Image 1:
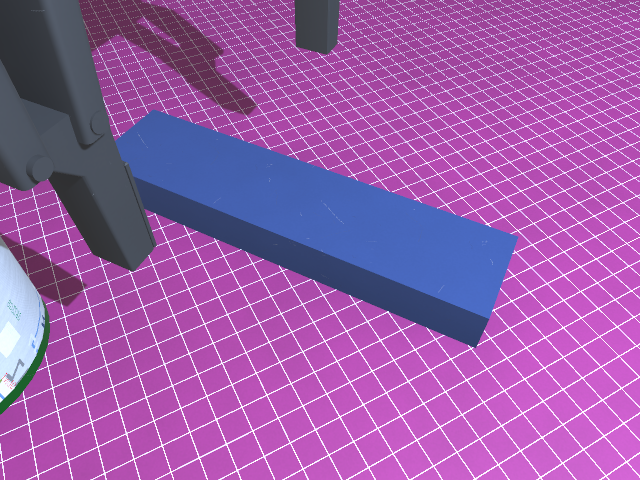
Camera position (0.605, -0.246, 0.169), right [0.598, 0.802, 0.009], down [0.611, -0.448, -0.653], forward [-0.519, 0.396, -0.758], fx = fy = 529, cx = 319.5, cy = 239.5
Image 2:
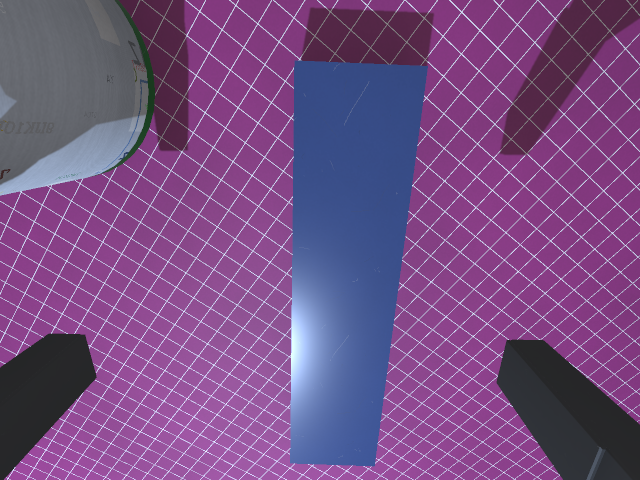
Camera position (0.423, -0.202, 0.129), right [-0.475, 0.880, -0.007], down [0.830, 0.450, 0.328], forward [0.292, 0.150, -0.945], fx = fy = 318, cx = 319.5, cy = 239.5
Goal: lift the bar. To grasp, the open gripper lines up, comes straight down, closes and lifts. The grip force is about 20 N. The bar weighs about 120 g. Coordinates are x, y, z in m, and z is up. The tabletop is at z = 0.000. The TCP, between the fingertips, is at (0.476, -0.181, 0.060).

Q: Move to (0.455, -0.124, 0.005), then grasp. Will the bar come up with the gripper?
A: No

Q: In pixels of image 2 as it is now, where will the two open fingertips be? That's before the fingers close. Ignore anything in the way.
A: (321, 287) and (568, 290)

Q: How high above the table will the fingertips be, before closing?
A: 0.005 m

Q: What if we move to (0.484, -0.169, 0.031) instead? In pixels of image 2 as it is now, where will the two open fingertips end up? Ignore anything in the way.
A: (173, 330) and (469, 334)

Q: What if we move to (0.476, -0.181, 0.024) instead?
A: (158, 290) and (448, 294)

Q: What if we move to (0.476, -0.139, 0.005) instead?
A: (270, 309) and (509, 312)
